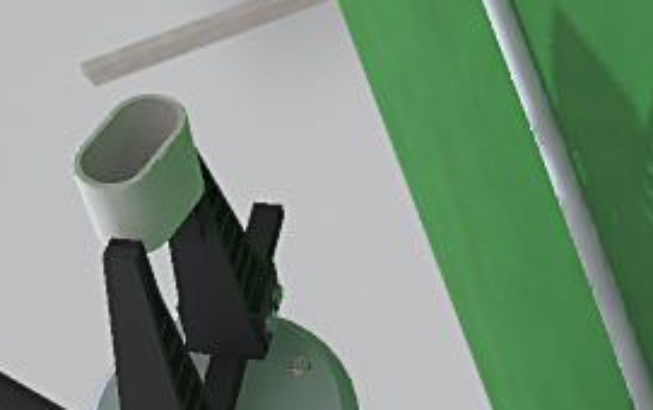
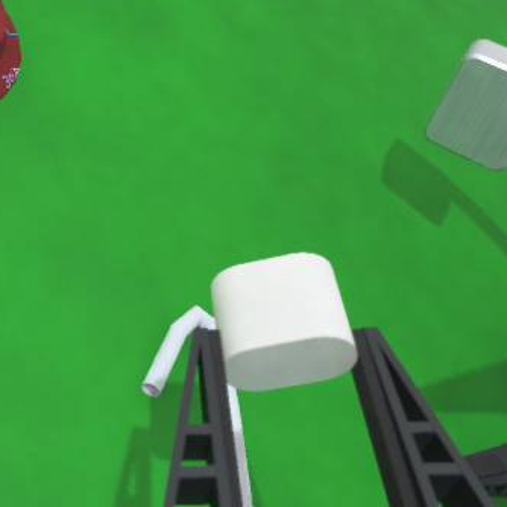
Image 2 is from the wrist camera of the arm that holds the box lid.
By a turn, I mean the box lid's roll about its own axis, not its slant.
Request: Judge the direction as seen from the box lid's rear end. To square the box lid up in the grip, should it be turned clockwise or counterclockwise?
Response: clockwise
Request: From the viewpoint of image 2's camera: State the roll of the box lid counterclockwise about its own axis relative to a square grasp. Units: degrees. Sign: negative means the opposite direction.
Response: 18.6
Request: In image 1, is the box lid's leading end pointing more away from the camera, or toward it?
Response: toward
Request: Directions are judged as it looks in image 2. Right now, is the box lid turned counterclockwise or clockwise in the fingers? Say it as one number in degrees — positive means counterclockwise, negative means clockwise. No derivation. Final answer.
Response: 18.6
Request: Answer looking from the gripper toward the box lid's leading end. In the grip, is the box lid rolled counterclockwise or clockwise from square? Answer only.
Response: counterclockwise
